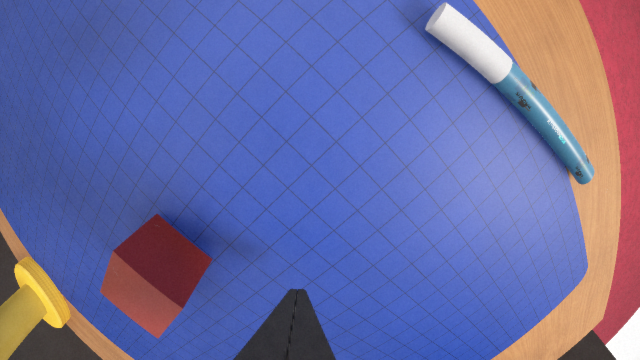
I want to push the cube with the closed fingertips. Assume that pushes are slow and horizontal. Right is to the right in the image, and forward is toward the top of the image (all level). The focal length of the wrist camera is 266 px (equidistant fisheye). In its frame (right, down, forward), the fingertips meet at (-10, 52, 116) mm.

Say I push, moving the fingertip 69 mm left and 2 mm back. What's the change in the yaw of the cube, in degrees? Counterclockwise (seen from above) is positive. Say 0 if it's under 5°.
0

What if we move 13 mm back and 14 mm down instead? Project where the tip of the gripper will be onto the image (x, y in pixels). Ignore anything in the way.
(301, 293)

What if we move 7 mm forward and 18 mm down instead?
(300, 257)
